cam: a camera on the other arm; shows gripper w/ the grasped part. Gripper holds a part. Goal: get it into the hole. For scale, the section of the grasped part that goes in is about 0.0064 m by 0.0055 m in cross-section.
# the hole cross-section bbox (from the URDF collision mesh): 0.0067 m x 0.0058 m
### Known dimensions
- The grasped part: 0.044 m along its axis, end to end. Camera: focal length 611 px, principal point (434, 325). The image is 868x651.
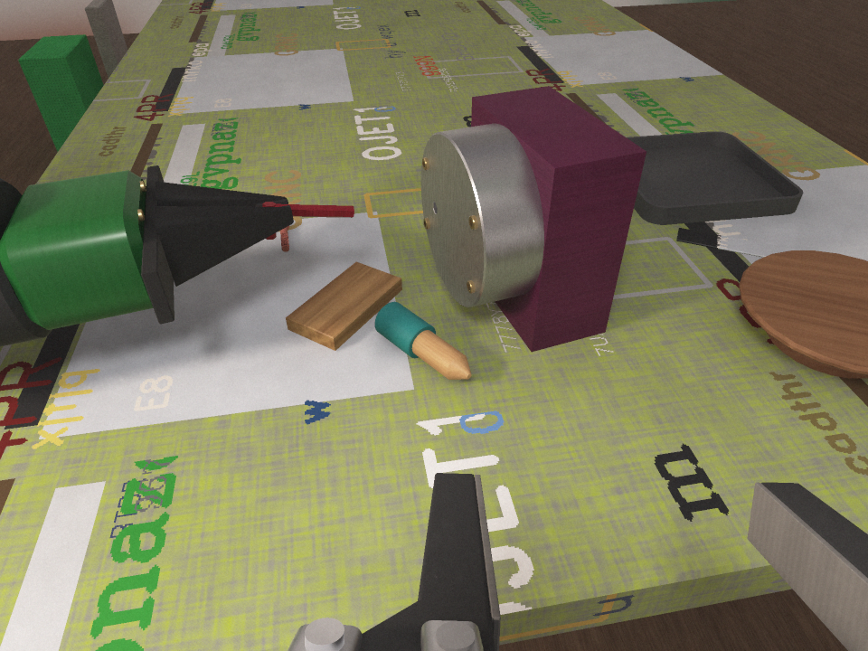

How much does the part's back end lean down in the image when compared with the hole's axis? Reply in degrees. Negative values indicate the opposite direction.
-11.4
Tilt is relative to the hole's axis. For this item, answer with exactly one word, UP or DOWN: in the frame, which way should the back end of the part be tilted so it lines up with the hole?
DOWN
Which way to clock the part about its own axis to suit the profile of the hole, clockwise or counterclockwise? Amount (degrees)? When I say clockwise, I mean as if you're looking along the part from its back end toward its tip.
Unclear from this view: probably between 27.0° clockwise and 10.0° counterclockwise. A closer look or another angle would help.
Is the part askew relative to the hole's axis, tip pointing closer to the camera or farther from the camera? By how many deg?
0.3° farther
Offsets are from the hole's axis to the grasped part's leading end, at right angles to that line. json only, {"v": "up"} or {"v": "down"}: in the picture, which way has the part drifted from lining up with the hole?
{"v": "up"}
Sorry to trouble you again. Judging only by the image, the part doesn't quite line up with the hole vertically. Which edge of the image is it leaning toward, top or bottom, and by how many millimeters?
Top, 5.7 mm
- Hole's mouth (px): (434, 207)
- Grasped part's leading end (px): (353, 211)
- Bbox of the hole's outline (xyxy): [432, 202, 436, 213]
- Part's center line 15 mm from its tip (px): (323, 211)
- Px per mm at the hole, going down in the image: 1.9
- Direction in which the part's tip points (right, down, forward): [0.95, -0.03, 0.30]
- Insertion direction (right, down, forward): [0.94, -0.23, 0.26]
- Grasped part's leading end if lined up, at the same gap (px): (354, 223)
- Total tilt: 11.4°
